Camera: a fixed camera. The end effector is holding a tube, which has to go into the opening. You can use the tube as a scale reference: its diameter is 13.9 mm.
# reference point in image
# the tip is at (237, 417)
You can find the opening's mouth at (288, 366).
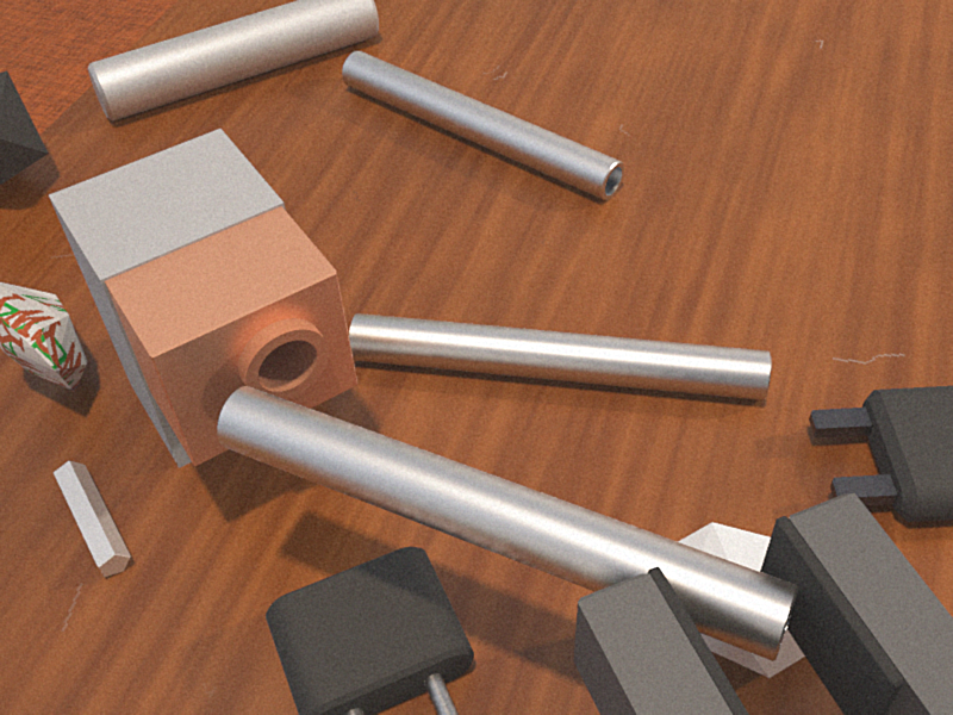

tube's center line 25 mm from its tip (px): (337, 454)
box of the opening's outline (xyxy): [258, 340, 317, 391]
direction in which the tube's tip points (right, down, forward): [-0.89, -0.29, 0.34]
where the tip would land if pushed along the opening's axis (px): (218, 387)
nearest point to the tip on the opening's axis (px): (309, 394)
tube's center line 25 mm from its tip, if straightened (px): (290, 497)
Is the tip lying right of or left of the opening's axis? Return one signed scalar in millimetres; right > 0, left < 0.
-15.2
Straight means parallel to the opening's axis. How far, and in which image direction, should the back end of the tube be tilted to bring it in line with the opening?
30° to the left
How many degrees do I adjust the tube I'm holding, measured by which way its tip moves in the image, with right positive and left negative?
30°
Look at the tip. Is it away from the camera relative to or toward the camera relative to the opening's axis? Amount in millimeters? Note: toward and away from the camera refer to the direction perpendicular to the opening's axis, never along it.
7.2 mm toward
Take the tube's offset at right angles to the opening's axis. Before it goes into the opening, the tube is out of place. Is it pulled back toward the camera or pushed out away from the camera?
Pulled back
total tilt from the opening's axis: 30°
